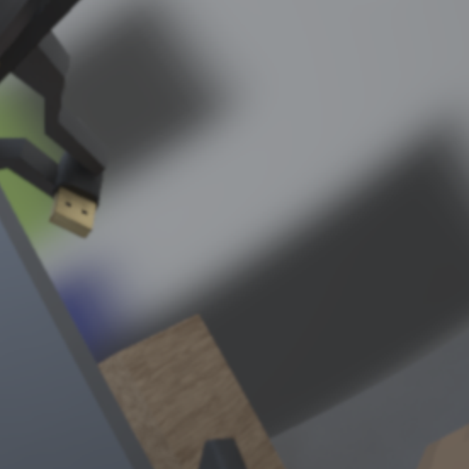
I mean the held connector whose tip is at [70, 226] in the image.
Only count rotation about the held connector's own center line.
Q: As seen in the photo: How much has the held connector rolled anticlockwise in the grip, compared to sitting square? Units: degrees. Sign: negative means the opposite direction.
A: 15

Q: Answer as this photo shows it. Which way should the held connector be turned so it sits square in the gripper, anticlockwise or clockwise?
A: clockwise

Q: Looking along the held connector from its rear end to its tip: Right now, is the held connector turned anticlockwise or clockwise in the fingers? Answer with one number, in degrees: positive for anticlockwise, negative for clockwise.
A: -15
